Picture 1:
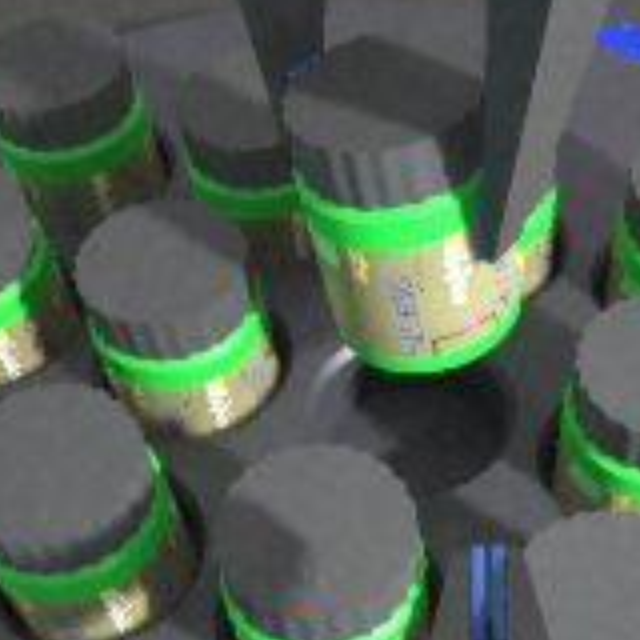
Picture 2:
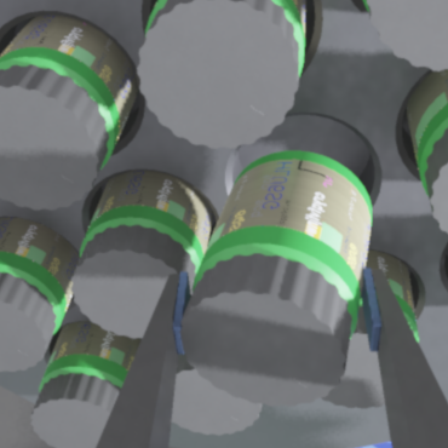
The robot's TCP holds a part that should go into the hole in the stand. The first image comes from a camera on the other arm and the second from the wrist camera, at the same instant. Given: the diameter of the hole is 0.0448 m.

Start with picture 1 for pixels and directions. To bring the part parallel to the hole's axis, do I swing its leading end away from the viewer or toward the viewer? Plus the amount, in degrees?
5 deg away
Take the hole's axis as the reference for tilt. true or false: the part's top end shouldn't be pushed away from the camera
true
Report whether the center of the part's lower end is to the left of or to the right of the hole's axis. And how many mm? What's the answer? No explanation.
5 mm right
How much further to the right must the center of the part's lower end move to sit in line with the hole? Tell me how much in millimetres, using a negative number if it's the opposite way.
-5
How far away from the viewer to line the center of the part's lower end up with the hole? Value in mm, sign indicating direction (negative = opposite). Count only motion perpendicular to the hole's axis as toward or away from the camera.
-7
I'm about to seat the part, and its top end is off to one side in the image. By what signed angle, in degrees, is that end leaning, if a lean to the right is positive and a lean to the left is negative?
-7°
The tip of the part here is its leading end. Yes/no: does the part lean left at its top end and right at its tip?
yes
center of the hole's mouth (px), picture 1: (410, 408)
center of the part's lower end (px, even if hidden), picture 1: (428, 312)
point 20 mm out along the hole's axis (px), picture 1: (407, 351)
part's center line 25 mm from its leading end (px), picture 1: (410, 218)
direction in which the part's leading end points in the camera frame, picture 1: [0.17, 0.59, 0.79]
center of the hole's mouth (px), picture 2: (302, 182)
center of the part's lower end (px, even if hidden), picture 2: (300, 207)
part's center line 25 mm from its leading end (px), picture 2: (283, 266)
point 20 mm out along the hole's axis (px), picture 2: (301, 220)
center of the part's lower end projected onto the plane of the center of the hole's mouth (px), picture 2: (301, 159)
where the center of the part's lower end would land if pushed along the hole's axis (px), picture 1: (431, 385)
